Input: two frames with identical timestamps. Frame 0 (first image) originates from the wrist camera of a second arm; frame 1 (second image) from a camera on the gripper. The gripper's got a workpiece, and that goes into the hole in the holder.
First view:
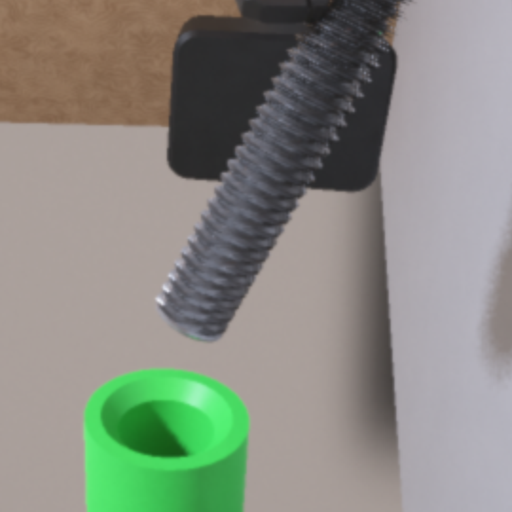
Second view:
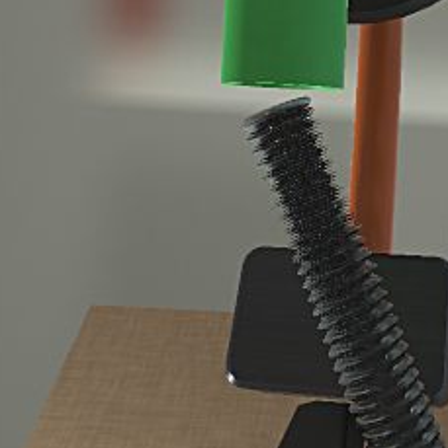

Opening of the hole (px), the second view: (282, 86)
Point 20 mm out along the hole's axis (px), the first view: (169, 251)
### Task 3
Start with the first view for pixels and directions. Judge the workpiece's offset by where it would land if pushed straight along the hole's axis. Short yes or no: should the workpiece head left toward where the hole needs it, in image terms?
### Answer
Yes
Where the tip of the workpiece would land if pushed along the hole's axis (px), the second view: (276, 81)
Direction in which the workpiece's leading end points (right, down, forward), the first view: [-0.40, 0.84, 0.37]
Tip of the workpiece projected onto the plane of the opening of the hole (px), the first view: (187, 344)
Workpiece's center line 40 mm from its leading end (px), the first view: (348, 30)
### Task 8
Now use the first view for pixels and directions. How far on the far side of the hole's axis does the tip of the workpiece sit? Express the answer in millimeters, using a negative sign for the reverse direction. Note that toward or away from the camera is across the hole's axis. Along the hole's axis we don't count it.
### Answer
15.1
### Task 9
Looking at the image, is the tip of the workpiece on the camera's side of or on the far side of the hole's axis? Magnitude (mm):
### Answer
Far side, 15.1 mm
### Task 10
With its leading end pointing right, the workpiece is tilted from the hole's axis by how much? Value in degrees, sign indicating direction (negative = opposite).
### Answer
-24
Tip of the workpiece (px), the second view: (275, 109)
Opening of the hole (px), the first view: (166, 414)
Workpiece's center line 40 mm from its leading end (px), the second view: (388, 400)
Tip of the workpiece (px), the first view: (187, 319)
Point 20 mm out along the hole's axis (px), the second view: (275, 219)
